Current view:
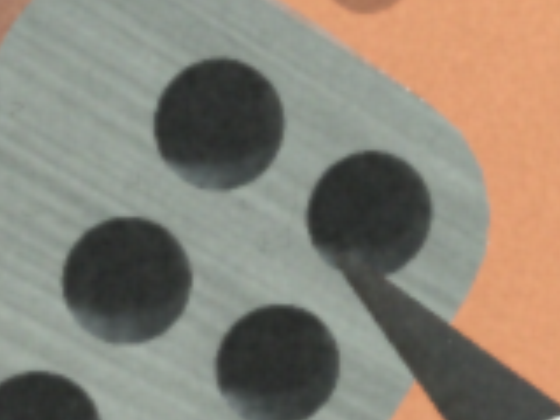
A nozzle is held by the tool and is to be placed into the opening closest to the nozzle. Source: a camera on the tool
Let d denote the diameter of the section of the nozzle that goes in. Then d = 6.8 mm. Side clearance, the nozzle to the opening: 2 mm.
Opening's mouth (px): [219, 125]
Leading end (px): [345, 260]
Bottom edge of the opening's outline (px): [221, 191]
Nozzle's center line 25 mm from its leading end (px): [469, 387]
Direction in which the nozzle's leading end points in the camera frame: [-0.32, -0.43, 0.84]
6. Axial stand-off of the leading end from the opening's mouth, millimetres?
Hard to tell when looking along the axis: about 40 to 64 mm. A side view would help.
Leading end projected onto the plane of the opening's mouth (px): [222, 131]
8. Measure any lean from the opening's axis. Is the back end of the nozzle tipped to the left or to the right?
right
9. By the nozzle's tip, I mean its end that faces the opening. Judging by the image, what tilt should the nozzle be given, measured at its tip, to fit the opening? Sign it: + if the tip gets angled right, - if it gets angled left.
4°
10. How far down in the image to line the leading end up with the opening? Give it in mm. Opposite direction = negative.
-0.6
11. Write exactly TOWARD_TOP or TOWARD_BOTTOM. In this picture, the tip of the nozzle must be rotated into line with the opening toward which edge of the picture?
TOWARD_BOTTOM
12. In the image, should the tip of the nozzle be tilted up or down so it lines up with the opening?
down
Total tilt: 6°
